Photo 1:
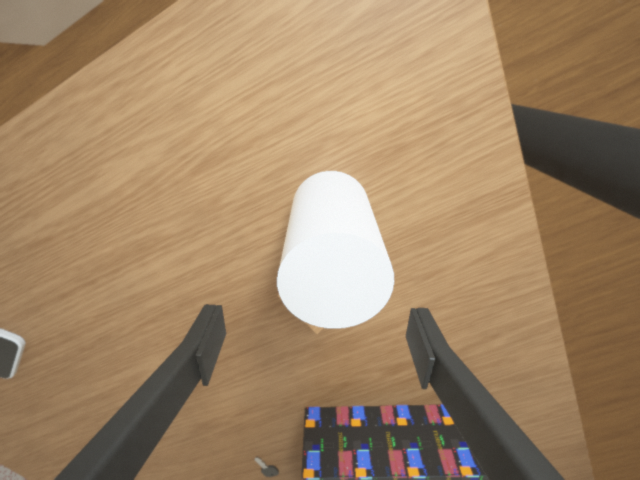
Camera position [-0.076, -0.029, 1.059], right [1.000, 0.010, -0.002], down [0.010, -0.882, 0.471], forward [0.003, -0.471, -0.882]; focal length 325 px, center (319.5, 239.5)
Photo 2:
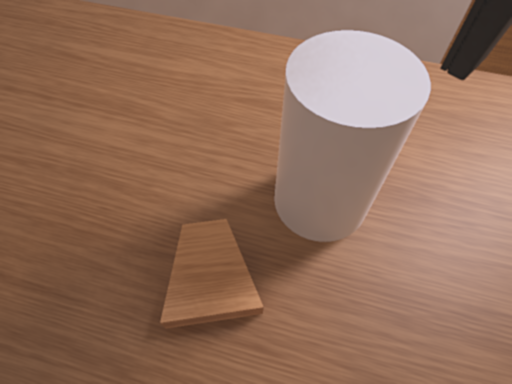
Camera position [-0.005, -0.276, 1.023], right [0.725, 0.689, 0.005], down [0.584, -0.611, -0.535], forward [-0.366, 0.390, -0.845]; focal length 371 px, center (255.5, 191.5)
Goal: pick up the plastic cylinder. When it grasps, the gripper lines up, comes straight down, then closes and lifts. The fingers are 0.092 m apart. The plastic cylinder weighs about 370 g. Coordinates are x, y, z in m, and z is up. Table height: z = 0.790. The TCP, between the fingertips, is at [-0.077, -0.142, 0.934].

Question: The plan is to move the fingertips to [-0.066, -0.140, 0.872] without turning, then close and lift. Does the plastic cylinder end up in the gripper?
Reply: Yes

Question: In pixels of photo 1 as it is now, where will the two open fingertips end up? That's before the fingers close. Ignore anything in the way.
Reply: [265, 254] and [402, 256]
